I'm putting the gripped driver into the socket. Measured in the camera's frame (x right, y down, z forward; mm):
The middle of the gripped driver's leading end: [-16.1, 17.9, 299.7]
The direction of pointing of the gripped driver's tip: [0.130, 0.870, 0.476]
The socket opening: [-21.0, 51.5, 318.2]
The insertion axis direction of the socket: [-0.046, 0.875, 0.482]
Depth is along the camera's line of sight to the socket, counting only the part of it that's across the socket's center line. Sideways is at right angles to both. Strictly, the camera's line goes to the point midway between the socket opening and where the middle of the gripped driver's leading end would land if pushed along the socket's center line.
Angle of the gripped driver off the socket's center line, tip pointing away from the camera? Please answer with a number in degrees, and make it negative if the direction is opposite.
-1

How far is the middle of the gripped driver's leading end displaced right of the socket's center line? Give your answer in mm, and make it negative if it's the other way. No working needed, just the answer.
3.2

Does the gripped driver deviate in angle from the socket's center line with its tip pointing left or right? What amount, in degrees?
10 degrees right
